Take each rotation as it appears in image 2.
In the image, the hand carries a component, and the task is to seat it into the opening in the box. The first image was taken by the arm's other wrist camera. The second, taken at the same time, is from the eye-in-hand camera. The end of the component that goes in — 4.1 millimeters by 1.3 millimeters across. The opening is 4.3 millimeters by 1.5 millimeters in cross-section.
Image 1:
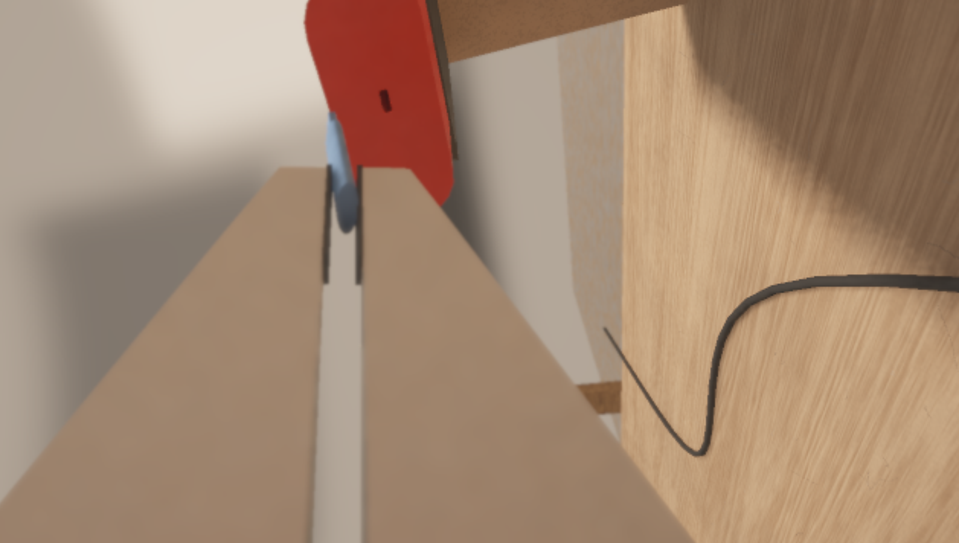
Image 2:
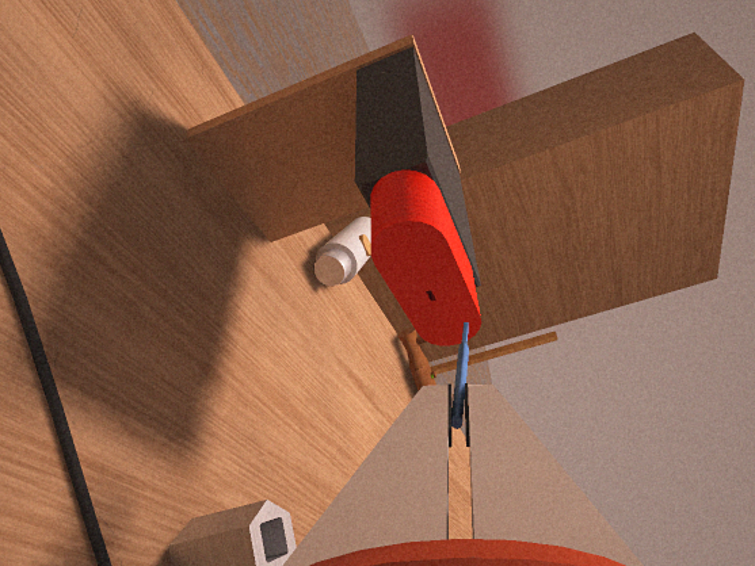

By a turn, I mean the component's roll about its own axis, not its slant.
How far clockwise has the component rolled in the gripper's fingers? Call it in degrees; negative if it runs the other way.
1
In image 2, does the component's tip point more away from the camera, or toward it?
away
